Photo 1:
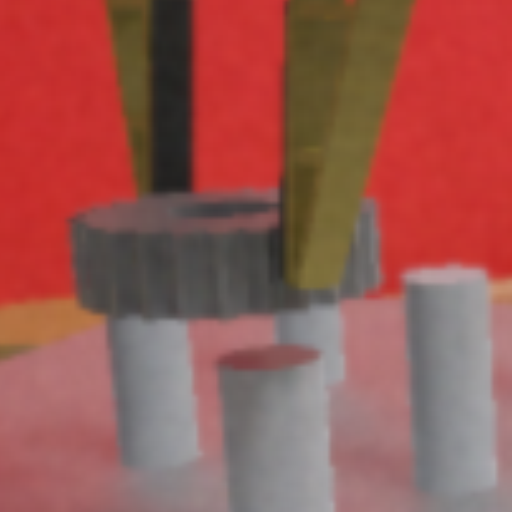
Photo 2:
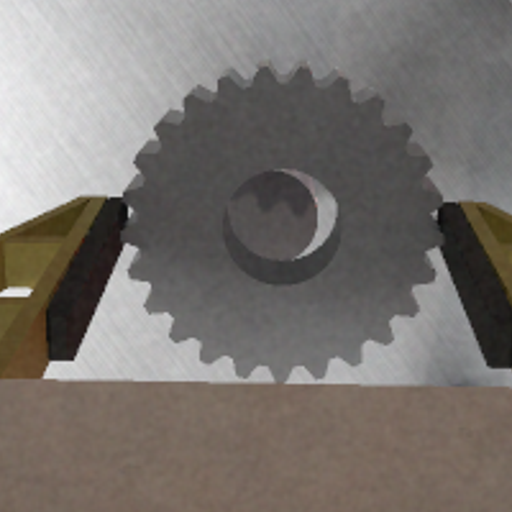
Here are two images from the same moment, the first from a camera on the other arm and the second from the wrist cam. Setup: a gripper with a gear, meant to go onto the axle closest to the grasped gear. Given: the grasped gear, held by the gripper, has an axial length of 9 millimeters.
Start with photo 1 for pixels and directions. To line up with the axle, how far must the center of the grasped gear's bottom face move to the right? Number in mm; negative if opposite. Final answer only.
4

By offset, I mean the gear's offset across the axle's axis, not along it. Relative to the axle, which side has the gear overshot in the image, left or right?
Left

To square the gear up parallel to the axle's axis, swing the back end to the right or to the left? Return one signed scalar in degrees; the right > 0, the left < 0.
0
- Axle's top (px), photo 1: (269, 357)
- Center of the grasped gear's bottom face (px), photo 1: (231, 289)
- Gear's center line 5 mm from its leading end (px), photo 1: (227, 245)
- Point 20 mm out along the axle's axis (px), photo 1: (255, 180)
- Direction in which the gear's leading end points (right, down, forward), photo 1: [0.02, 0.96, 0.27]
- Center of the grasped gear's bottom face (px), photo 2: (282, 207)
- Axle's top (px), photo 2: (268, 217)
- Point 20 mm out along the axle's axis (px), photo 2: (265, 266)
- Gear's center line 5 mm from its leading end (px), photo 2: (282, 218)
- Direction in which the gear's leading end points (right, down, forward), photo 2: [0.01, -0.13, 0.99]
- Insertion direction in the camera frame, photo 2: [0.01, -0.13, 0.99]
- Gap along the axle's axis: 8 mm
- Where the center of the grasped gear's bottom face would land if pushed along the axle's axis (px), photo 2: (282, 191)
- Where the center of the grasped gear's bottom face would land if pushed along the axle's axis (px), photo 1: (237, 359)

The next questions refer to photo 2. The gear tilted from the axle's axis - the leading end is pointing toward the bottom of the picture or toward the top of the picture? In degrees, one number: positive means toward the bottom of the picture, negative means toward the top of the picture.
0
